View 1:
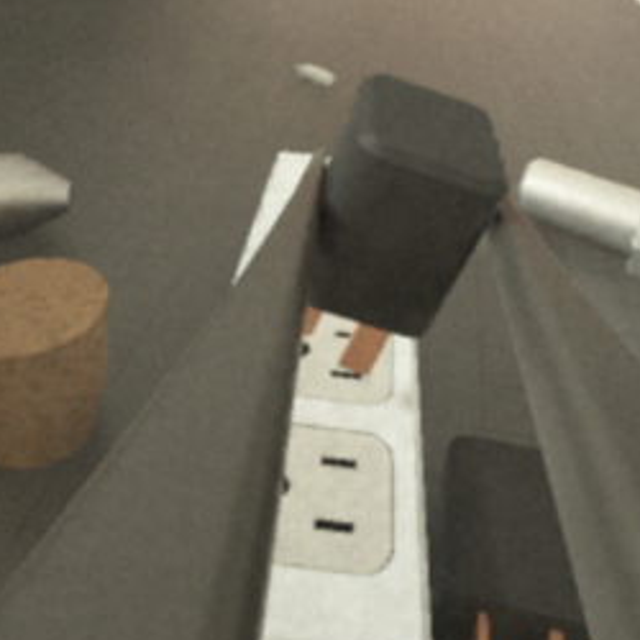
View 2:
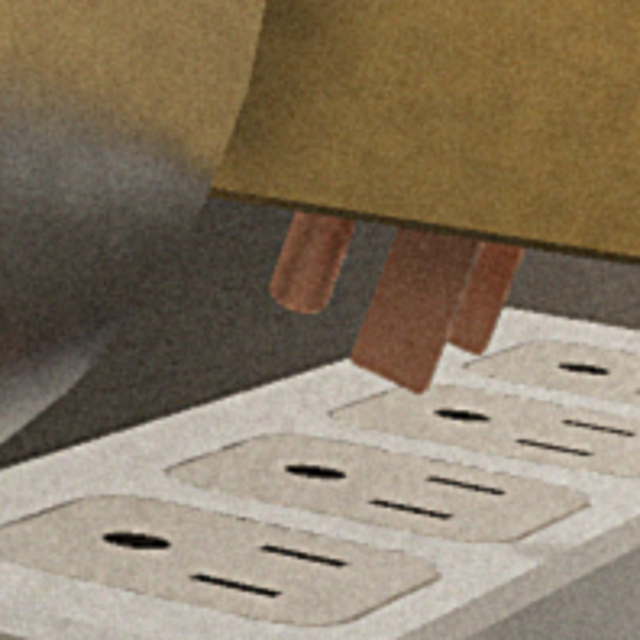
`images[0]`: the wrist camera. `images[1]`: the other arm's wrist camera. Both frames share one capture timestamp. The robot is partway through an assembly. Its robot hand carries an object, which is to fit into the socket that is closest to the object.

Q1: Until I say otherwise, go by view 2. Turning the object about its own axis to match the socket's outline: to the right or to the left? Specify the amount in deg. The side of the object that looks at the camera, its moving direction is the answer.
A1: left, 1°
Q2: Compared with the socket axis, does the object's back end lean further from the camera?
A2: no
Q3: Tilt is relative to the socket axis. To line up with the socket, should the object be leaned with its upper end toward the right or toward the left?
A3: Its upper end should be leaned toward the left.
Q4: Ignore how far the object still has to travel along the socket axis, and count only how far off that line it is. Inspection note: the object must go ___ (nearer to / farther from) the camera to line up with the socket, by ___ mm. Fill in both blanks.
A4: Farther from, 11.7 mm
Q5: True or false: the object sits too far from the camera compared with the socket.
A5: False
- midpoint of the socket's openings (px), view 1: (325, 351)
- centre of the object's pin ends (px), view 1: (330, 336)
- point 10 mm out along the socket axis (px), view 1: (328, 315)
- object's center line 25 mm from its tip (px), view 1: (374, 247)
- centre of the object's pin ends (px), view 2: (360, 332)
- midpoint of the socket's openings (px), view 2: (380, 485)
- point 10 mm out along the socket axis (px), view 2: (396, 368)
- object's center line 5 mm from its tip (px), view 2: (381, 276)
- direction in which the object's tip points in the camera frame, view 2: [-0.25, 0.86, 0.45]
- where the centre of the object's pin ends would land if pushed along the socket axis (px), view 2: (337, 510)
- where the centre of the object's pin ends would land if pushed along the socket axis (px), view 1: (325, 392)
